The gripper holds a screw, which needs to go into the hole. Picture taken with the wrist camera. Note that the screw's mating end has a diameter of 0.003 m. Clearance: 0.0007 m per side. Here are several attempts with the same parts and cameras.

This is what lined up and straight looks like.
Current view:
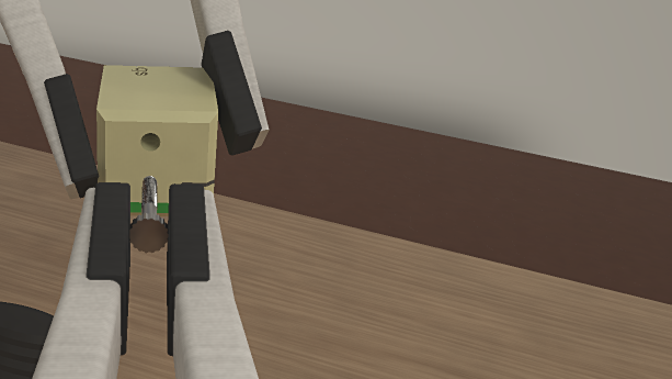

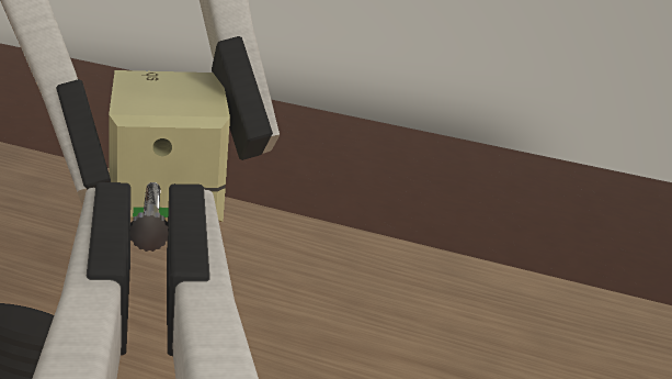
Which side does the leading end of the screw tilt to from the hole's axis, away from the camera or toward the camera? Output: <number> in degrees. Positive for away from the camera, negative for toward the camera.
5.0
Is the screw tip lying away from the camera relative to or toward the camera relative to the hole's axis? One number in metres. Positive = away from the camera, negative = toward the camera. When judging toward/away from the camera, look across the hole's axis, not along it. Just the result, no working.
0.000
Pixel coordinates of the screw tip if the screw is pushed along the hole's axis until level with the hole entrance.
[153, 147]
